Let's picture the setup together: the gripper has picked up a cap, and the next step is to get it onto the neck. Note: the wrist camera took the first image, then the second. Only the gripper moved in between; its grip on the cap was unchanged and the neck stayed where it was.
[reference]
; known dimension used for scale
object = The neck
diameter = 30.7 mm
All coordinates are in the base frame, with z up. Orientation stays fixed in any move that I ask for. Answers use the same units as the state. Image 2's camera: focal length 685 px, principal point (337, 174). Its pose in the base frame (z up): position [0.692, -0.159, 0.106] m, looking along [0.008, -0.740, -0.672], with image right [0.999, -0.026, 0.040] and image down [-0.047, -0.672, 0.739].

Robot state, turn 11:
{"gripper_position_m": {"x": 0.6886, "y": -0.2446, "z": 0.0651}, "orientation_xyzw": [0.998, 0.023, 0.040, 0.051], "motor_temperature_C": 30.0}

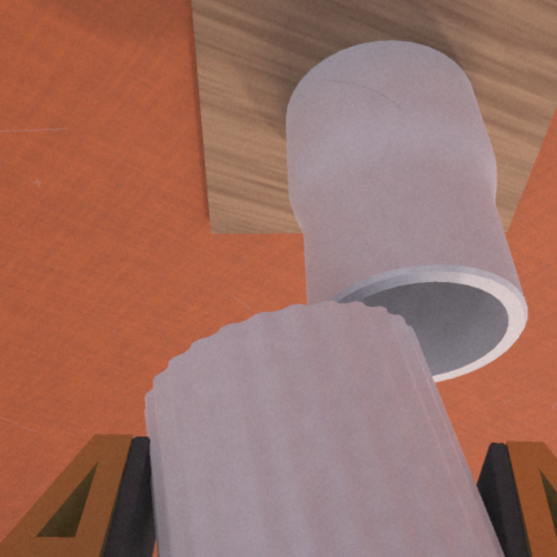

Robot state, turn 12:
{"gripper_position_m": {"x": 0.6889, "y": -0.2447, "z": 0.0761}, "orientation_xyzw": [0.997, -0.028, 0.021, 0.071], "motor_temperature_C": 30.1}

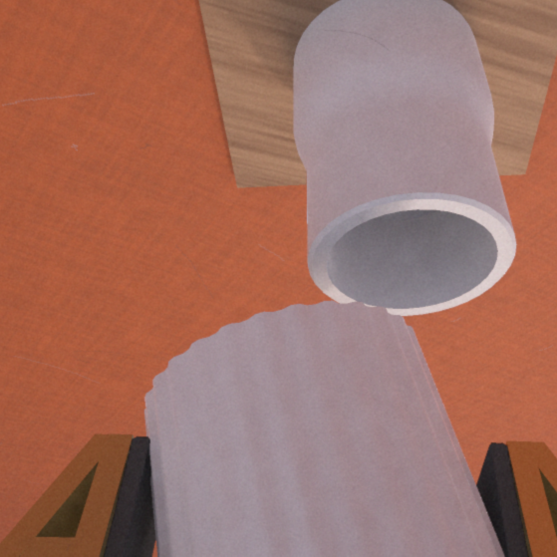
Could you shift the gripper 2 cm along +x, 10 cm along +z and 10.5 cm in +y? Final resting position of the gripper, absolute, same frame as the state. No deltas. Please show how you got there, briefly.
Now at {"x": 0.6889, "y": -0.2447, "z": 0.0761}
Move by {"x": 0.0200, "y": 0.1050, "z": 0.1000}
x: 0.6889 + 0.0200 = 0.7089
y: -0.2447 + 0.1050 = -0.1397
z: 0.0761 + 0.1000 = 0.1761
Answer: {"x": 0.7089, "y": -0.1397, "z": 0.1761}

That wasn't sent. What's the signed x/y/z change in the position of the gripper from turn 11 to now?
{"x": 0.0003, "y": -0.0001, "z": 0.0110}

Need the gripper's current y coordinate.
-0.2447
